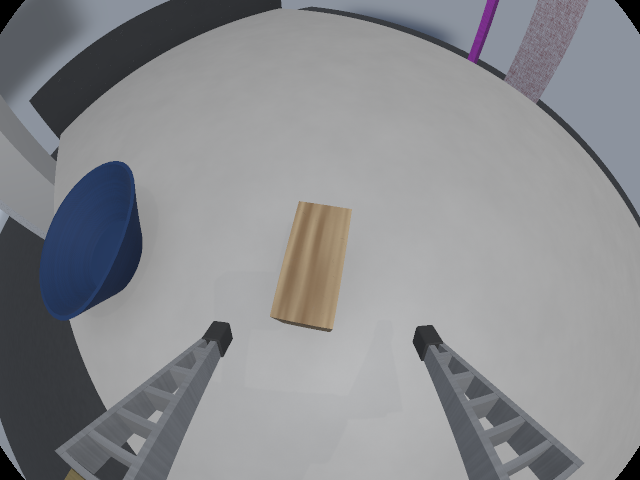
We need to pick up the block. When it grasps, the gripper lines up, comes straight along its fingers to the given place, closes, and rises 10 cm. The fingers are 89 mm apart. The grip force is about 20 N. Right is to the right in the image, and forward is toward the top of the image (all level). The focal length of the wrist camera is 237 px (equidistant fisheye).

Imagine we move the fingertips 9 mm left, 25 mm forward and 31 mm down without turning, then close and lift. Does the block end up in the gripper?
Yes.

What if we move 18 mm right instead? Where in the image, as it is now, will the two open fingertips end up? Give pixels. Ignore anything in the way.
(266, 333) and (445, 330)

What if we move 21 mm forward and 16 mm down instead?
(244, 295) and (400, 298)

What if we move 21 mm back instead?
(230, 371) and (415, 375)

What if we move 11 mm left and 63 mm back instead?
(211, 442) and (391, 454)

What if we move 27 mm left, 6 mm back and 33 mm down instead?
(210, 338) and (351, 348)

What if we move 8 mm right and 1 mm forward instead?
(246, 330) and (427, 330)

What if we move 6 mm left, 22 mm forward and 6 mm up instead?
(220, 285) and (403, 289)
